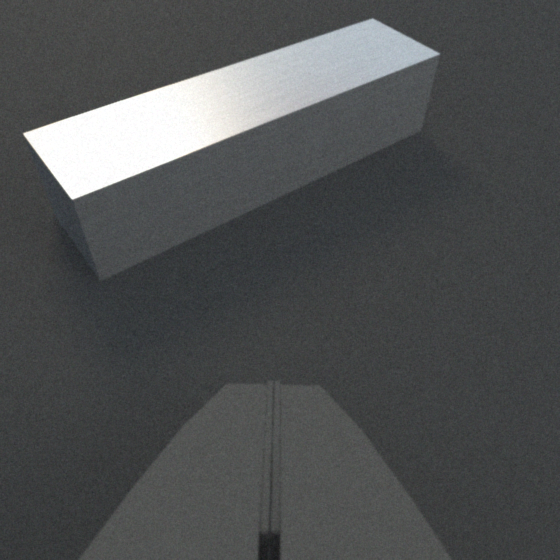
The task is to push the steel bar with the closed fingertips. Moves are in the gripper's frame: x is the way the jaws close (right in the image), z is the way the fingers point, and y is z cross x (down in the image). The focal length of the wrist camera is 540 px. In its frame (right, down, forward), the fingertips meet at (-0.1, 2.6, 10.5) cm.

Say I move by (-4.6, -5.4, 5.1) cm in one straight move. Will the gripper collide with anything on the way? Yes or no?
Yes

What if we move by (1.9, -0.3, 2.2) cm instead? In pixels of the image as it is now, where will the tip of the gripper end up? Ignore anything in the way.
(356, 359)

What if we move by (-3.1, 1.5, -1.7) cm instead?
(87, 536)
